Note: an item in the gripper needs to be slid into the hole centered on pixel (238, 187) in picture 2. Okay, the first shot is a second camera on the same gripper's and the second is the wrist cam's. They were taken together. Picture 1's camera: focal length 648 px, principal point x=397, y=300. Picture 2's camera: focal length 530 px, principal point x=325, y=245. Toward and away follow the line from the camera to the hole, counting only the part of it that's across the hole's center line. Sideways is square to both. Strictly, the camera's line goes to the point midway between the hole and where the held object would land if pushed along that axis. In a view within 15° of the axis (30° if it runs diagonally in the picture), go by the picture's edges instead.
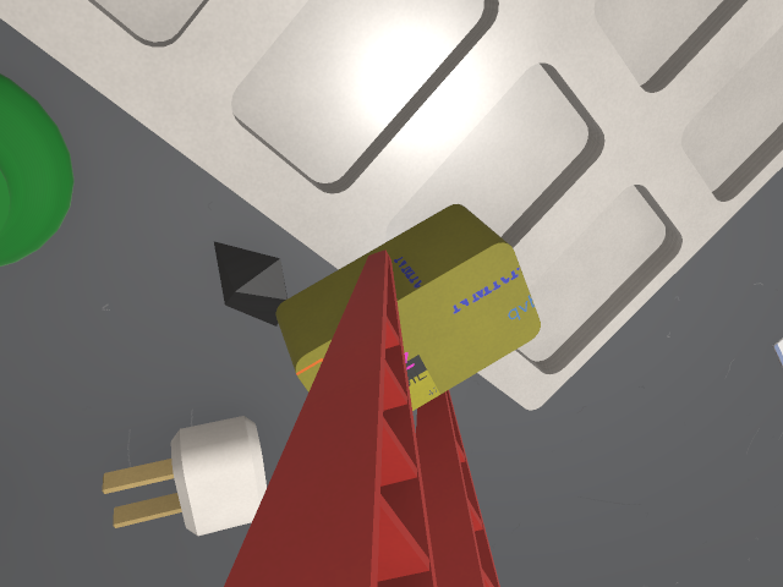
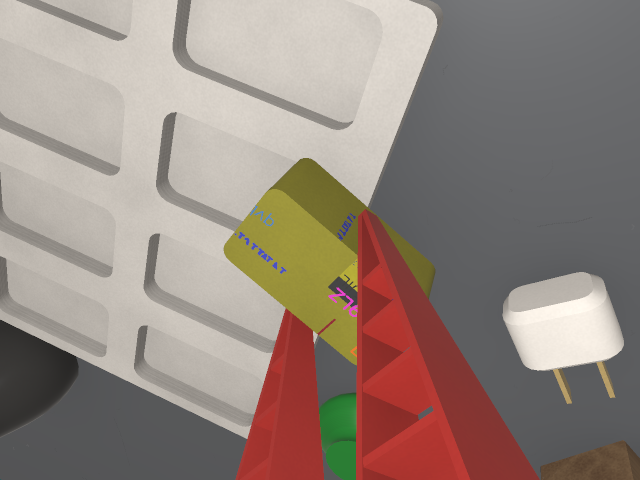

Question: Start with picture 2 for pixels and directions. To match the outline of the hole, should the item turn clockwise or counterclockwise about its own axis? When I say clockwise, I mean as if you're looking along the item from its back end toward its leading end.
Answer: Counterclockwise
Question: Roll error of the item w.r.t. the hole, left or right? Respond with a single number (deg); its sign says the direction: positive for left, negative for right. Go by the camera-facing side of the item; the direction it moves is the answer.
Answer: -20
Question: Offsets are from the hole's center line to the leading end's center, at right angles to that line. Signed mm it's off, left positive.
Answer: -36.8 mm
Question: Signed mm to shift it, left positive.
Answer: 36.8 mm
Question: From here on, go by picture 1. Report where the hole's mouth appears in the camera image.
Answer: x=497, y=188
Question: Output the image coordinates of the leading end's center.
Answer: x=391, y=297
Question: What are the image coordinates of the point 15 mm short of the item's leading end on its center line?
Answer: x=411, y=326
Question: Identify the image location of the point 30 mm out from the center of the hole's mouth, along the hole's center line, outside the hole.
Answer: x=561, y=234
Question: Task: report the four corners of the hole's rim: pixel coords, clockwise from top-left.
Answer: x=542, y=52, x=612, y=143, x=459, y=304, x=376, y=236
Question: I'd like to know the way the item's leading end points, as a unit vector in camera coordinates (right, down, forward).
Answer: [-0.32, -0.47, 0.82]
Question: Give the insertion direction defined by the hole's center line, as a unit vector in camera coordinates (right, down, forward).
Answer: [-0.32, -0.47, 0.82]
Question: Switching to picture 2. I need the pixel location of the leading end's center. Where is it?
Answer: x=344, y=242
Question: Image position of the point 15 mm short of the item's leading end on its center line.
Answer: x=330, y=266
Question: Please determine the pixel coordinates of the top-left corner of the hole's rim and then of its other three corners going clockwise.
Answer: x=165, y=106, x=335, y=177, x=306, y=262, x=154, y=196
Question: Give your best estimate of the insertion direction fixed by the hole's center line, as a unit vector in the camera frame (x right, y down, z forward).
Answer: [0.30, -0.47, 0.83]
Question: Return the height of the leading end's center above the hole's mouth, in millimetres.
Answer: 1.5
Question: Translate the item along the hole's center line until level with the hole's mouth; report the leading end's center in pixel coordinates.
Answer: x=345, y=240
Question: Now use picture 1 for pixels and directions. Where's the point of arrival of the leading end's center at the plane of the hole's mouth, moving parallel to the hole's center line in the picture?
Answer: x=389, y=294
